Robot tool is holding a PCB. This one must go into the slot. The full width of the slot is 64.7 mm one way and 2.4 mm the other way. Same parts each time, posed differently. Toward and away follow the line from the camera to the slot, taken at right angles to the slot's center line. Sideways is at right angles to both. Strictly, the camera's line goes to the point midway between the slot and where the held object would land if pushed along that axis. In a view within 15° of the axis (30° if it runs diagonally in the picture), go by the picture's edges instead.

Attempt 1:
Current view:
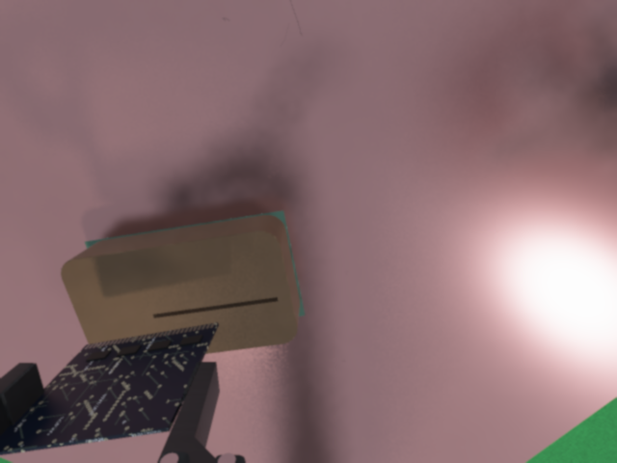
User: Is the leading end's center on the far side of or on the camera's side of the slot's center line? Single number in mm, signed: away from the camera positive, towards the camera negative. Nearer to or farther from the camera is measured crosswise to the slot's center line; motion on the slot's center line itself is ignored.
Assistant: 14.8
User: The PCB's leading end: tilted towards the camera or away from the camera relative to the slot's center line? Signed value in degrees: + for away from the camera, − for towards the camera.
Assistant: -1
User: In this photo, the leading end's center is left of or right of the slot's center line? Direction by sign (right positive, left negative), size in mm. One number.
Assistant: -18.7
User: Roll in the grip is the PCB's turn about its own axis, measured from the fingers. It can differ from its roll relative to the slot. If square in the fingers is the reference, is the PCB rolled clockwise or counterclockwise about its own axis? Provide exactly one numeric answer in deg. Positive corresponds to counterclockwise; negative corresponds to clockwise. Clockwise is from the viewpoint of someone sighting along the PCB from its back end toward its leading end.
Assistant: 11
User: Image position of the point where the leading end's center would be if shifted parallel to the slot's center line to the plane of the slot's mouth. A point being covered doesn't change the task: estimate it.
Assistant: (168, 311)
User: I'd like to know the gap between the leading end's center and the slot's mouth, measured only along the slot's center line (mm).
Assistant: 20.6 mm

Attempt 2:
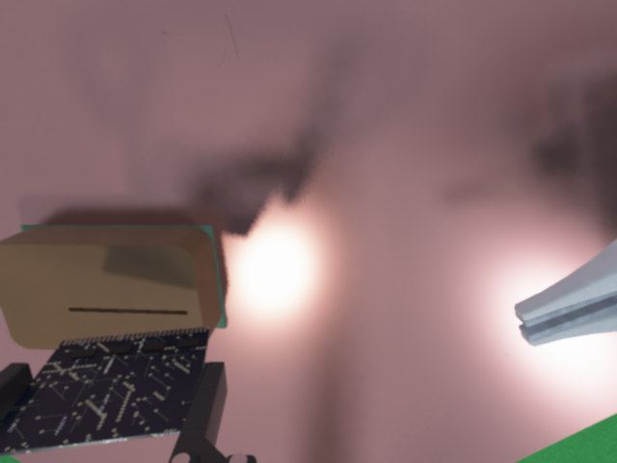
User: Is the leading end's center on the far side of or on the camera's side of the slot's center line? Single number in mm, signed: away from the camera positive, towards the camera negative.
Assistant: -14.2
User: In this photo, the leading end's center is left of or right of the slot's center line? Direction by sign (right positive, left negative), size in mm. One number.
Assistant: 11.6
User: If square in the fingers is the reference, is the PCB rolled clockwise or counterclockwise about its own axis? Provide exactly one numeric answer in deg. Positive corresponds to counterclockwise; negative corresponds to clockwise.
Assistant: 0
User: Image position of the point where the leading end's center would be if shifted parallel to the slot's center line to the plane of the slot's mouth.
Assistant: (160, 309)
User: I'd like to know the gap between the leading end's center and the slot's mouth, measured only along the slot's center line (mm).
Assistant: 21.4 mm

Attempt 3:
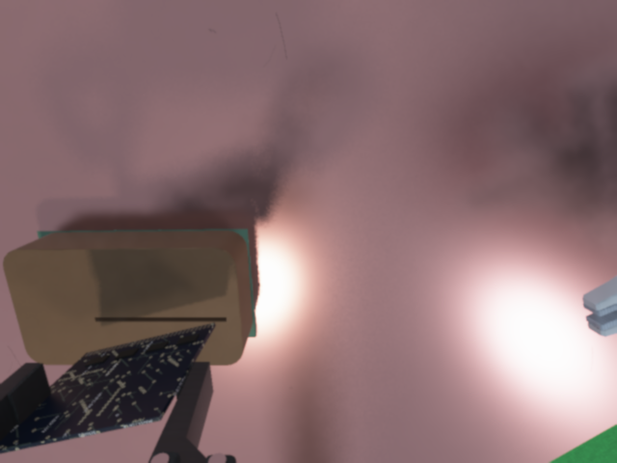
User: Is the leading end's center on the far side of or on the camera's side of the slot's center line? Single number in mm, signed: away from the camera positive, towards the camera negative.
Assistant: 2.7
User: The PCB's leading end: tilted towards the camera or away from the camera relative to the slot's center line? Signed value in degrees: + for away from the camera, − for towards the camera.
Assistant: 1
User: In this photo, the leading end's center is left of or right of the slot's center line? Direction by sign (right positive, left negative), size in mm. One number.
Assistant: 1.8
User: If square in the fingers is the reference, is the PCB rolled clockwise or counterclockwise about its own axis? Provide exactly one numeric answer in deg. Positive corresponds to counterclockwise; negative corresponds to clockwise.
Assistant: 14
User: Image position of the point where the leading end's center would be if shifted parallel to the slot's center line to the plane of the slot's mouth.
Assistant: (160, 325)
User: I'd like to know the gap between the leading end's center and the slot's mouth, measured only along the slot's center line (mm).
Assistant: 12.0 mm

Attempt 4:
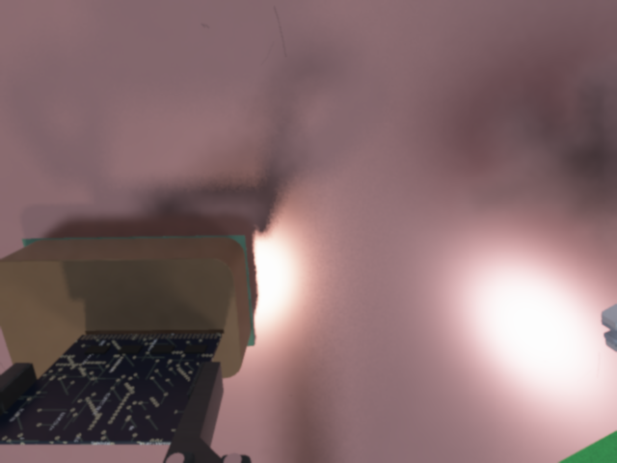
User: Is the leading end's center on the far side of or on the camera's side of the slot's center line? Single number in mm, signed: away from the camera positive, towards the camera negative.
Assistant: 0.0
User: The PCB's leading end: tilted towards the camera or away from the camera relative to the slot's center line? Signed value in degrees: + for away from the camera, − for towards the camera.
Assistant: 0
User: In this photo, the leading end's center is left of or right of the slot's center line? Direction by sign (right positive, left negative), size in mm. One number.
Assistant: 0.0
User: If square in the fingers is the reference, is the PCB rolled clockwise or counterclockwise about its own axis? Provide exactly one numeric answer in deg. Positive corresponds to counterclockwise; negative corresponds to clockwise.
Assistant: 0
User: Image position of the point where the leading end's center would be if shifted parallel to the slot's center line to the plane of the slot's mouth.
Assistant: (154, 332)
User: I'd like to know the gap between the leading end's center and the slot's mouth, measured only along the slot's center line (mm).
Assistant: 2.4 mm

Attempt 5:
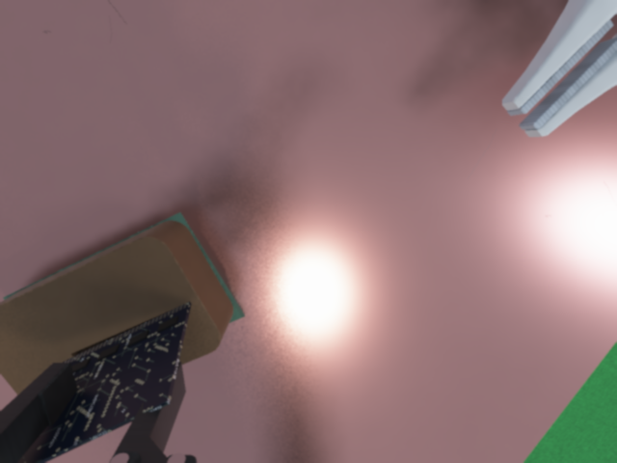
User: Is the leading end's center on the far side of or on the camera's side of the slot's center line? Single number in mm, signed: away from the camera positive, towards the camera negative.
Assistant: -3.3
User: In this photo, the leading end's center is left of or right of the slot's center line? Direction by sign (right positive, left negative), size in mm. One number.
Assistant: 0.1
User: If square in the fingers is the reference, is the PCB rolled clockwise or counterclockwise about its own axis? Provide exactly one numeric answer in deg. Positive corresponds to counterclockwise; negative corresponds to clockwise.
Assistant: 22
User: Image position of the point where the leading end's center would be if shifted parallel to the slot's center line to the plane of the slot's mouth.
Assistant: (132, 327)
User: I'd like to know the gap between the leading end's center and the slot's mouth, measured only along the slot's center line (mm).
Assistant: 4.7 mm
